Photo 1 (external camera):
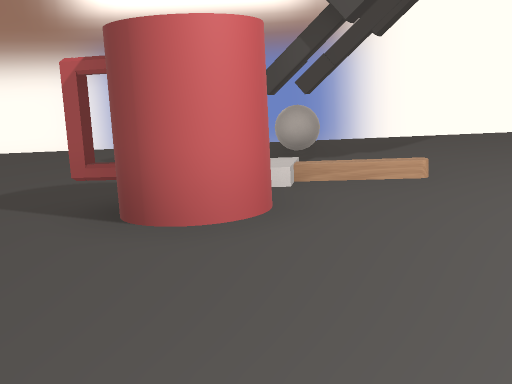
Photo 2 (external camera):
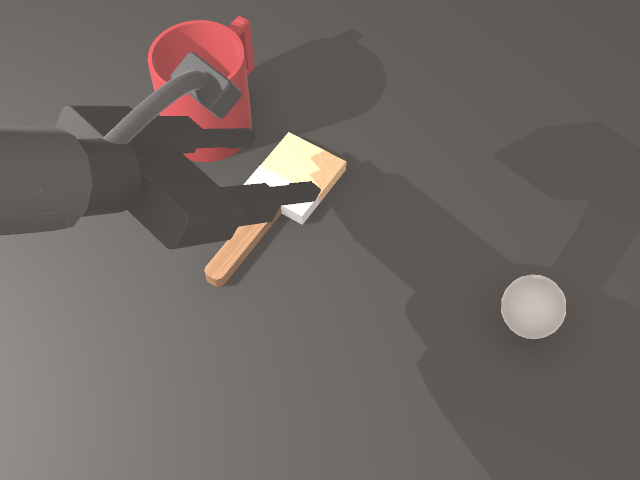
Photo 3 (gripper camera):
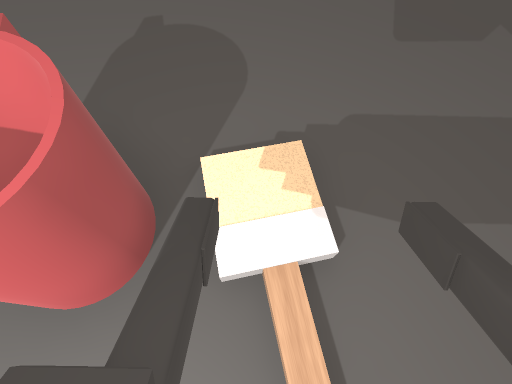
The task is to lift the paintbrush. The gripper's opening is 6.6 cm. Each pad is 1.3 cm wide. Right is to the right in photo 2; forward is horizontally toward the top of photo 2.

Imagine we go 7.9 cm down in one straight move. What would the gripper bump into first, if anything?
The paintbrush
